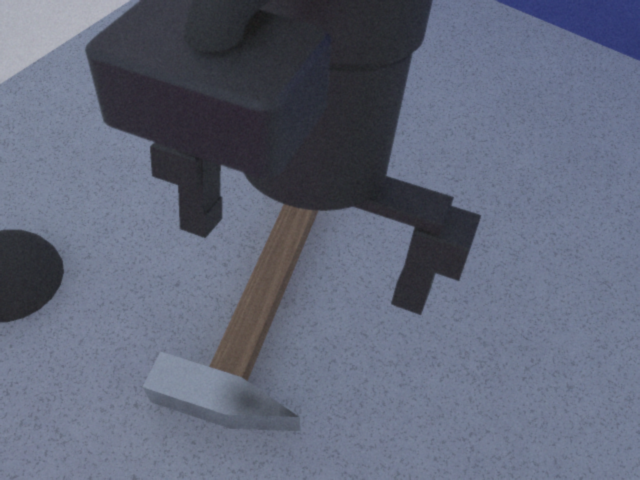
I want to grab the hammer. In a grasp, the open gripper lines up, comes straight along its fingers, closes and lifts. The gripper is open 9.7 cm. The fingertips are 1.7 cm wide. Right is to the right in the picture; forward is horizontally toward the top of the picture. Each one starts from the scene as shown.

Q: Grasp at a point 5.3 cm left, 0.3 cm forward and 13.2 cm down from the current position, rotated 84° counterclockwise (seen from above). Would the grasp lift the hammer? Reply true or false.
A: false

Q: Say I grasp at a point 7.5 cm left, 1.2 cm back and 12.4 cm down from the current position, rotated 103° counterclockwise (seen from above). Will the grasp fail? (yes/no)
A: no

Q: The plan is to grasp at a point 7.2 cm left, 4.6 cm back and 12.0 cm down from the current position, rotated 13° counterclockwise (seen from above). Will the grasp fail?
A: Yes

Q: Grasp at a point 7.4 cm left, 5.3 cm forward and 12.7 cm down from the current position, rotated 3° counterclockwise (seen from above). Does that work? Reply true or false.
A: false

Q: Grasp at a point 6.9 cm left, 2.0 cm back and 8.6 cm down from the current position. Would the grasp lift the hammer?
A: No

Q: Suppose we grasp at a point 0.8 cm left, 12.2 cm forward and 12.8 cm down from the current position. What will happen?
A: It swings in the fingers, since they grip too far from its center of mass.

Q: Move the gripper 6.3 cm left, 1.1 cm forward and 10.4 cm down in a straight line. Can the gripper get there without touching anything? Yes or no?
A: Yes

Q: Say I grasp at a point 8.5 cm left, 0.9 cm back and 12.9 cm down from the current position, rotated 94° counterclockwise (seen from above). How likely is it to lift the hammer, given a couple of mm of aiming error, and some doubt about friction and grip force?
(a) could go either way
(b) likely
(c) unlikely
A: b

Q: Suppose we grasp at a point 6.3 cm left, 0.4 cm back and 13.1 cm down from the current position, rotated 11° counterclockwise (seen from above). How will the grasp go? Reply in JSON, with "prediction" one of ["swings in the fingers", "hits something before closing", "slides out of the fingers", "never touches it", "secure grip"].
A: {"prediction": "secure grip"}

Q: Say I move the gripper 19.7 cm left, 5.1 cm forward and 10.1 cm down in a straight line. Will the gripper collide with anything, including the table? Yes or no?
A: No

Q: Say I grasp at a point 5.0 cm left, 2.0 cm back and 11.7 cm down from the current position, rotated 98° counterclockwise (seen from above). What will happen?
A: It's held firmly, and lifts cleanly.
